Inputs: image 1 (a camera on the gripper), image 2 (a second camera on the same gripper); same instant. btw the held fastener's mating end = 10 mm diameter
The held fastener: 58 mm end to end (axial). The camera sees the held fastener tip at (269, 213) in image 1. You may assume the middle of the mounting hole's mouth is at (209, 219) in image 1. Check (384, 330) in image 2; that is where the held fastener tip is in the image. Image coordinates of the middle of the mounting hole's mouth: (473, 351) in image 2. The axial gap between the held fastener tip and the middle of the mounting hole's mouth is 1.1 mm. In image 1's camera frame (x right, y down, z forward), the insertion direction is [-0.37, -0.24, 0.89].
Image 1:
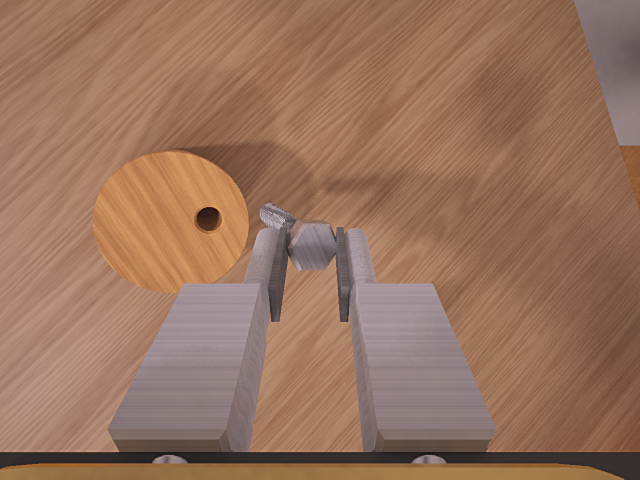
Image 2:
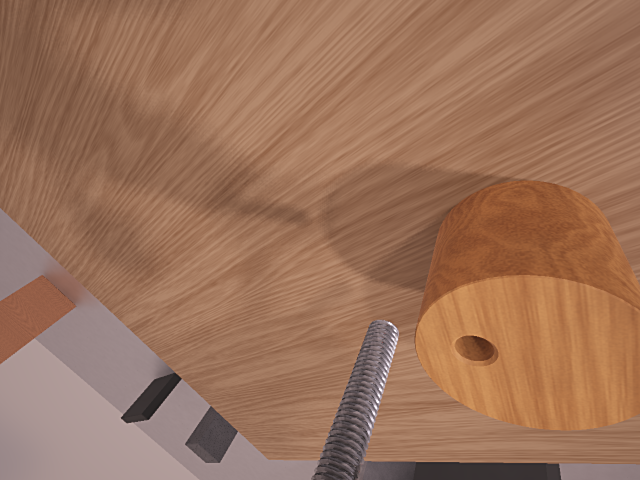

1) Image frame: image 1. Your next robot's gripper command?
Shift the held fastener 26.7 mm left and 1.1 mm down in the image. Then slide it straight in.
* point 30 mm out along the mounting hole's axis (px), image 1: (217, 235)
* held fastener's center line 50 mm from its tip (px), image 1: (306, 241)
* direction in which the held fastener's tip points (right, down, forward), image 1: [-0.38, -0.26, 0.89]
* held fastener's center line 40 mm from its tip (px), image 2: (343, 454)
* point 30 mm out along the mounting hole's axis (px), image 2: (468, 451)
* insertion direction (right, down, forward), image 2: [0.37, -0.54, 0.76]
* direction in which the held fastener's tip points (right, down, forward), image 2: [0.38, -0.52, 0.76]
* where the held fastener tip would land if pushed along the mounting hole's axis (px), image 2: (385, 327)
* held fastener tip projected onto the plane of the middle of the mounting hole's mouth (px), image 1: (269, 212)
